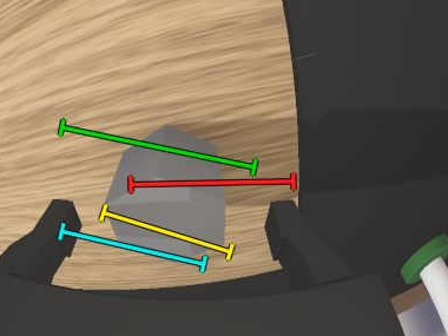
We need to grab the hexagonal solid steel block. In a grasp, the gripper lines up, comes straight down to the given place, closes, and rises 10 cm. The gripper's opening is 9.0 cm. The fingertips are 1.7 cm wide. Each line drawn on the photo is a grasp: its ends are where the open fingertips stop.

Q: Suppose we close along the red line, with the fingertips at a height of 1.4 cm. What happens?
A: A finger hits the hexagonal solid steel block on the way in.
